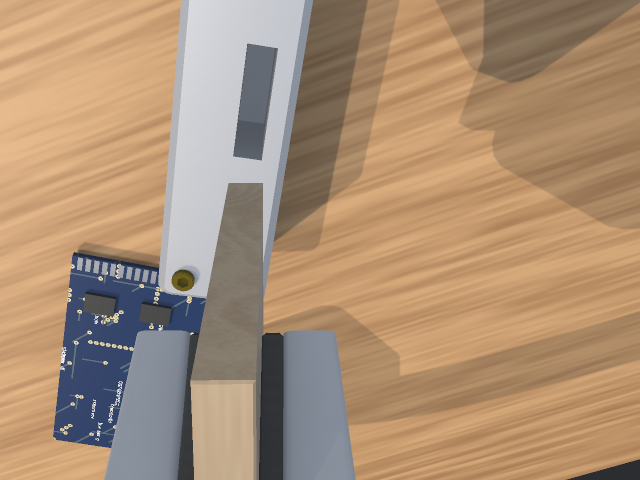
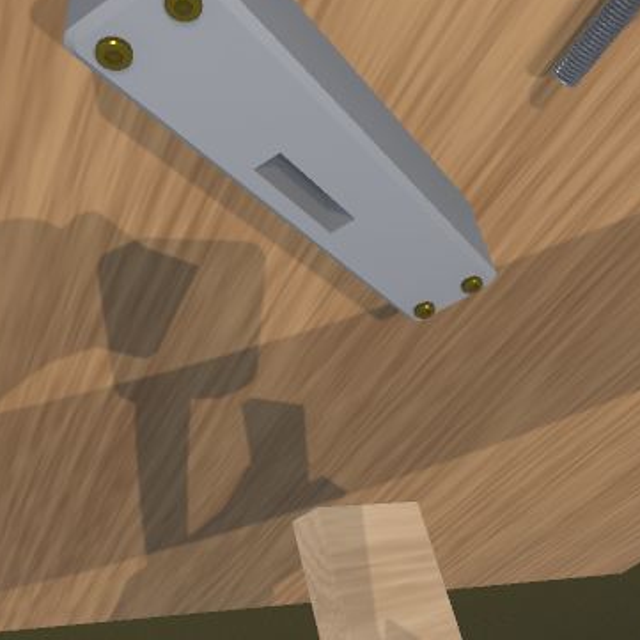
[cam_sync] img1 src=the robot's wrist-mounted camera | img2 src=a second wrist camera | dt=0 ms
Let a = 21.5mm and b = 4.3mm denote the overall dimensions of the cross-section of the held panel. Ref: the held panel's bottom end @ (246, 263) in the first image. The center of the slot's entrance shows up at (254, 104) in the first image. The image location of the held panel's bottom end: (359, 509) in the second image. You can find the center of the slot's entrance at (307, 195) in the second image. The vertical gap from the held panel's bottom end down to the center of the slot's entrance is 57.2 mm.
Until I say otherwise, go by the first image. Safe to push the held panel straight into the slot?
Not yet. Tilt the held panel's tail end 10.7° away from the camera, pivoting on its tip. Roll it 8.0° clockwise, as seen from its tail end. Shift the held panel 1 mm left. Then guide it straight in.

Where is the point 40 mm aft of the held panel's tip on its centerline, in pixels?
(232, 442)

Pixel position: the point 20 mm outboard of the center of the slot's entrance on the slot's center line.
(250, 145)

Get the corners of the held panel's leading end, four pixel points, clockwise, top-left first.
(228, 182), (263, 182), (263, 337), (231, 338)

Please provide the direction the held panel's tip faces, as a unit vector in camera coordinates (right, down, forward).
[-0.06, -0.34, 0.94]

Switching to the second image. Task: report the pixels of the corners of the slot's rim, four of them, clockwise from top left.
(253, 169), (280, 152), (355, 219), (330, 233)

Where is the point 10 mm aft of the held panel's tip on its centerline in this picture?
(382, 589)

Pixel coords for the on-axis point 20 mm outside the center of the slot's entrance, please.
(323, 283)

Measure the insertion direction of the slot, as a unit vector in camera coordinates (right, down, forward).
[-0.24, -0.73, 0.64]

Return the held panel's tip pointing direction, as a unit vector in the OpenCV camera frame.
[-0.33, -0.81, 0.49]

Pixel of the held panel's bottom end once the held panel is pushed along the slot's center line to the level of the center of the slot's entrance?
(302, 198)

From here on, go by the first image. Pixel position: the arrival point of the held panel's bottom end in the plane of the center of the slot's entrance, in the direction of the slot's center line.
(259, 105)

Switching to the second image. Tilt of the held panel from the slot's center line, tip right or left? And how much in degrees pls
Left, 5.6°

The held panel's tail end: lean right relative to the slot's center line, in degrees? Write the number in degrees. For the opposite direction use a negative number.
5.6

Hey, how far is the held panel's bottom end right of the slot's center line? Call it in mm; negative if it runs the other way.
-1

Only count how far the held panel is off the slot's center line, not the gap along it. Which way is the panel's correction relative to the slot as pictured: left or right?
Right
